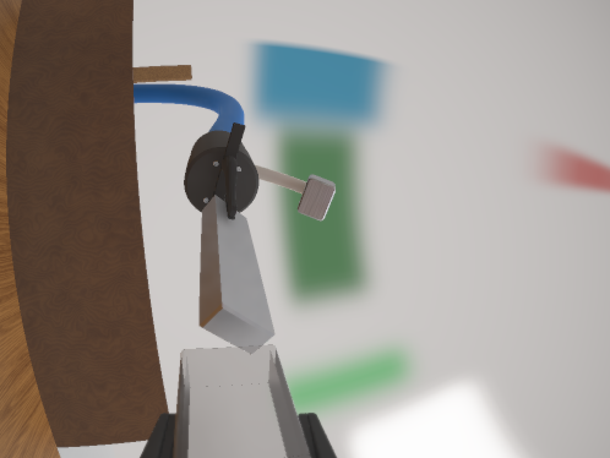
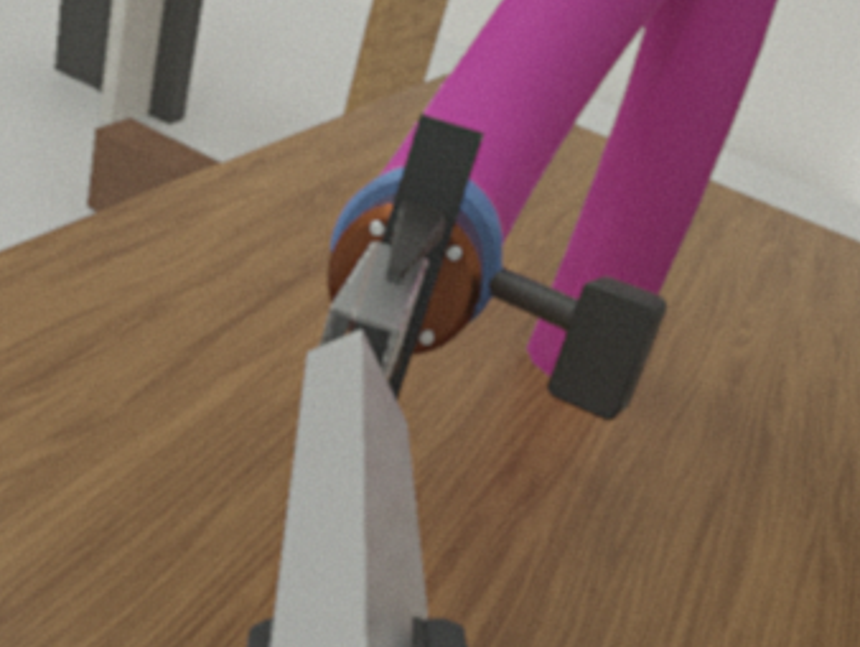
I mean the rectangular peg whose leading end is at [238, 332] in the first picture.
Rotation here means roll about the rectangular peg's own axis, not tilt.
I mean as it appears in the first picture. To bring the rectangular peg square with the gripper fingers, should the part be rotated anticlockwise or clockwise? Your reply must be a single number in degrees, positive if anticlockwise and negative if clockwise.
24

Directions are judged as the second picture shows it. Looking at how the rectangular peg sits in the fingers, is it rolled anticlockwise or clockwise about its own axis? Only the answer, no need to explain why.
Anticlockwise
